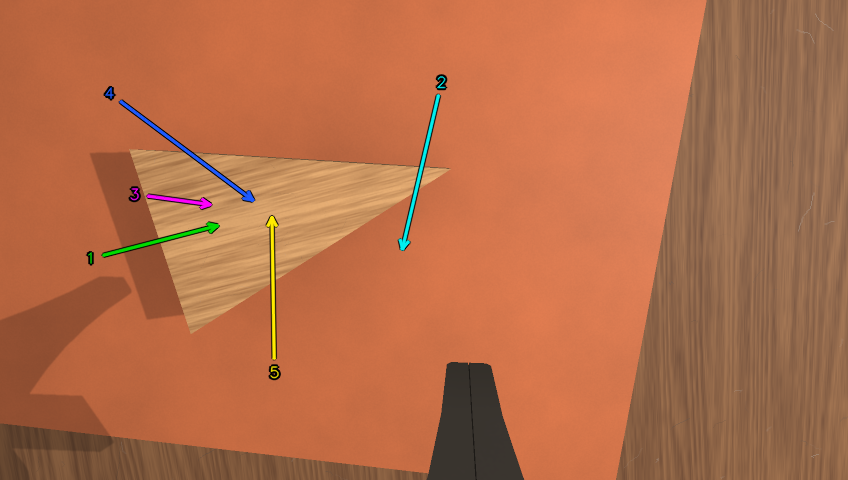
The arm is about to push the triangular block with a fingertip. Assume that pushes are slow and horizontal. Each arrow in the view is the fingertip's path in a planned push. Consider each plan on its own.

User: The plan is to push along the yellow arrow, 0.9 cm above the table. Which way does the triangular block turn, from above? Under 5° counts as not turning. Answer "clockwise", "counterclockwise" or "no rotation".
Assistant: clockwise

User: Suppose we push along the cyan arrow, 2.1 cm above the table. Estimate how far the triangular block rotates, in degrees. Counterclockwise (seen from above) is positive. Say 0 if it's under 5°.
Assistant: -34
